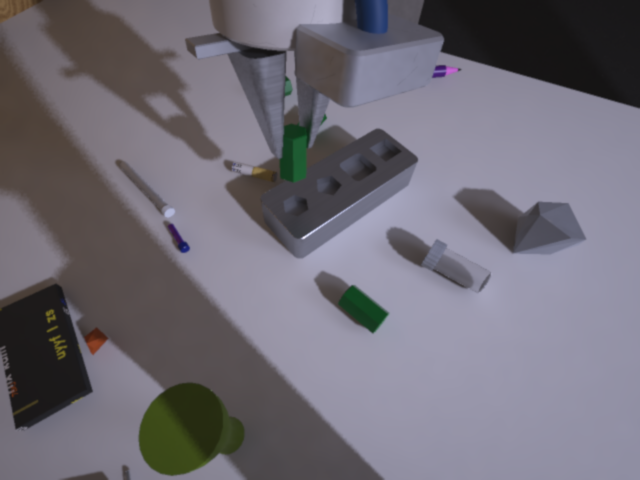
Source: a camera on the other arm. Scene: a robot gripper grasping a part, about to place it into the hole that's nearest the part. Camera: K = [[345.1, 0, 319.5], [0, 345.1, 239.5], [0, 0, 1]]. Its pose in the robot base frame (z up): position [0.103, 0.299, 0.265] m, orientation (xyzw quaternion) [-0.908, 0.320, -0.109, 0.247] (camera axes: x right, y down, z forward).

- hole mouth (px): [295, 205]
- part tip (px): [292, 174]
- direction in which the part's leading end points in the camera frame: [-0.04, 0.68, 0.73]
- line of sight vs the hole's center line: 37°
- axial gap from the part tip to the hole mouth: 0.0364 m
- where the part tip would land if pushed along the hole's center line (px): [294, 204]

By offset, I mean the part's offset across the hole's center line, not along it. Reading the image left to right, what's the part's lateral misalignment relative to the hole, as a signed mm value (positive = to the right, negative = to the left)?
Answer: -1.4 mm

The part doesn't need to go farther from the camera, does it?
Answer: No, it doesn't.

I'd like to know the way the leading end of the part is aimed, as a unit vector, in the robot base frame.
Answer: [-0.13, -0.15, -0.98]

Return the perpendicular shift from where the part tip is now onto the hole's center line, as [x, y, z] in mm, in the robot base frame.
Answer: [0.2, -2.1, 0.0]

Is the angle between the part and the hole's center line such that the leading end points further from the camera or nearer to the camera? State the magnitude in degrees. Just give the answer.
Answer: 11° nearer

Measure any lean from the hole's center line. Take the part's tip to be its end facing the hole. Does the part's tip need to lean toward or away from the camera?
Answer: It needs to lean away from the camera.

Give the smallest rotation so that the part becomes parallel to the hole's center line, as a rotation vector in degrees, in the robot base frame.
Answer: [9, -7, 0]

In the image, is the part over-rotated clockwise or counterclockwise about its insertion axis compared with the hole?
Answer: clockwise

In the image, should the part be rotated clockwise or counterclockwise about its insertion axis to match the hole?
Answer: counterclockwise
